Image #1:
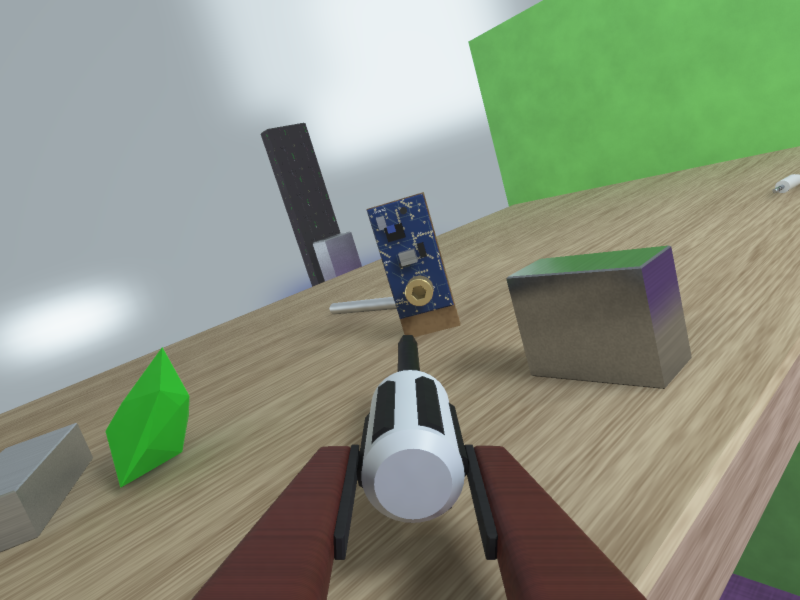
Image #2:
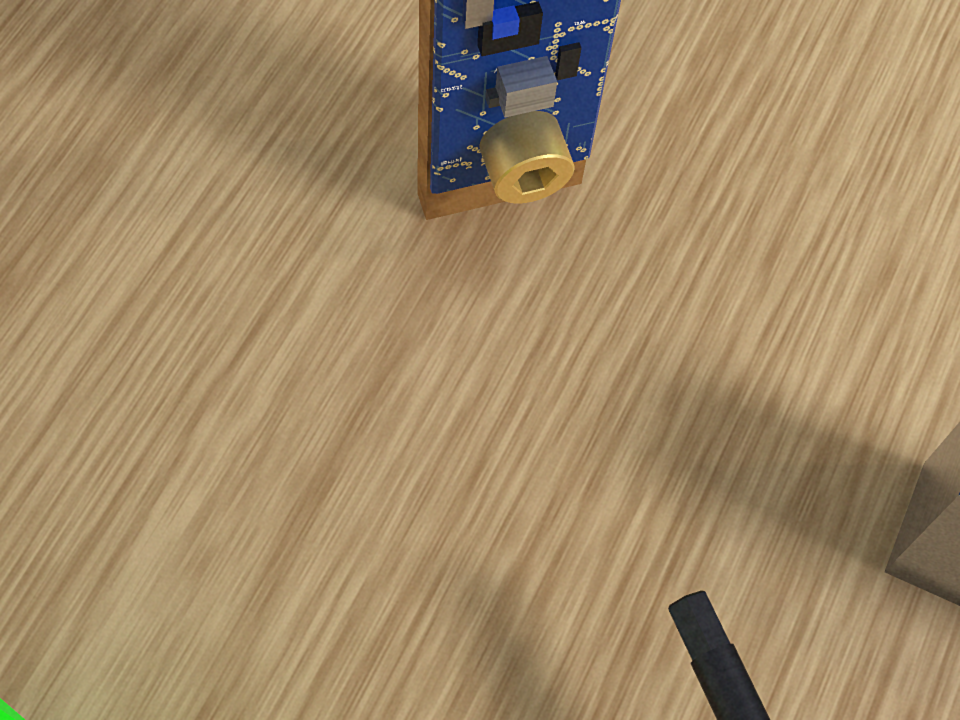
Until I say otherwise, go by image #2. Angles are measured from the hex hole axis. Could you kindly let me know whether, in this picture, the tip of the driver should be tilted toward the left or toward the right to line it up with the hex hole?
The tip should be tilted toward the right.
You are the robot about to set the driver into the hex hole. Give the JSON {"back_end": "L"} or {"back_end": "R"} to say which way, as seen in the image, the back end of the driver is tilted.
{"back_end": "R"}
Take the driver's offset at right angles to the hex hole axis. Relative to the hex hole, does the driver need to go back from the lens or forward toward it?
Forward toward the lens, 1.5 mm.
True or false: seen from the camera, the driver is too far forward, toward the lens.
False
